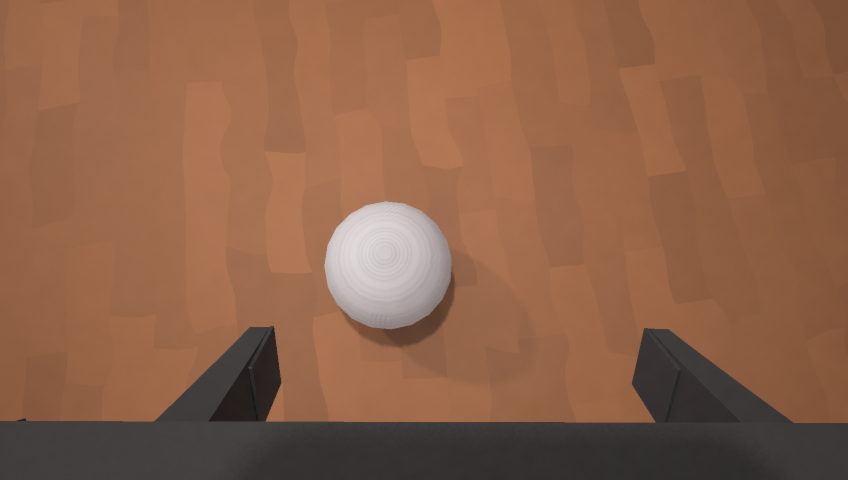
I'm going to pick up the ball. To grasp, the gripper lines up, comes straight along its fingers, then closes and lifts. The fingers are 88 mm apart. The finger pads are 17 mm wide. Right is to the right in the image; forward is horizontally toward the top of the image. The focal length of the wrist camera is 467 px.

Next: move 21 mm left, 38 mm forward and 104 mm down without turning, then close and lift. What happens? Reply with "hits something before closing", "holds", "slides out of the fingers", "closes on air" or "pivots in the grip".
holds

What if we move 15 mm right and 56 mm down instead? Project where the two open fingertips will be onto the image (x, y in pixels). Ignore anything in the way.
(364, 351) and (607, 352)

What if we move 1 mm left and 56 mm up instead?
(144, 364) and (828, 367)

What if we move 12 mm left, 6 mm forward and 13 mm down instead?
(248, 330) and (568, 332)

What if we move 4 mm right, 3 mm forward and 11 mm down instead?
(306, 342) and (632, 344)

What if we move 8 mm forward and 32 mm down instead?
(309, 326) and (588, 327)

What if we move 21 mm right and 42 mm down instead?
(377, 352) and (641, 353)

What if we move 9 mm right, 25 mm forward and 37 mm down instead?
(343, 276) and (606, 277)
